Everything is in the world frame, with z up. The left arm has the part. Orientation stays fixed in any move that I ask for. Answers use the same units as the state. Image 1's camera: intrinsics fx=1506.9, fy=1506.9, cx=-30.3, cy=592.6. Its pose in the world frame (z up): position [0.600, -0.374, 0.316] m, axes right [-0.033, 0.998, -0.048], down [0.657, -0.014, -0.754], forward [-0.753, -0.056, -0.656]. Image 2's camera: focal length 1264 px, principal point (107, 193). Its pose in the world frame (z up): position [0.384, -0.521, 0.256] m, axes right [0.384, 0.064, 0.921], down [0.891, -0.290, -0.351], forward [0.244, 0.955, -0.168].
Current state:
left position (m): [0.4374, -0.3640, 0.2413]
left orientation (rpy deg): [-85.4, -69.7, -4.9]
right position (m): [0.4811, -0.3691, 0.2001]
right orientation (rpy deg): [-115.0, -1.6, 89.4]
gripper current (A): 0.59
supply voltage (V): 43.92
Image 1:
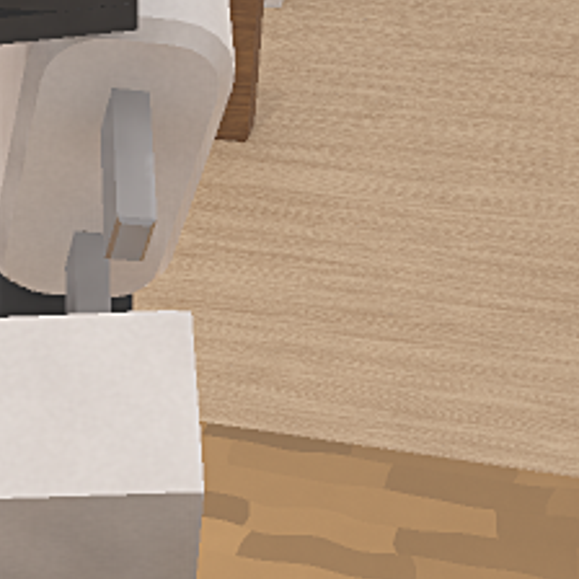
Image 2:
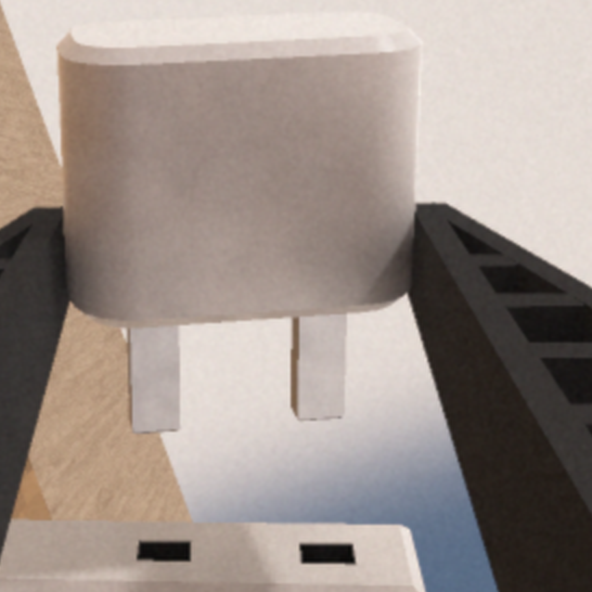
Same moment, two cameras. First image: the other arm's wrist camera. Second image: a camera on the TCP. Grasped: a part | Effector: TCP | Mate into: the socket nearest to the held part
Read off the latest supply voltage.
43.92 V
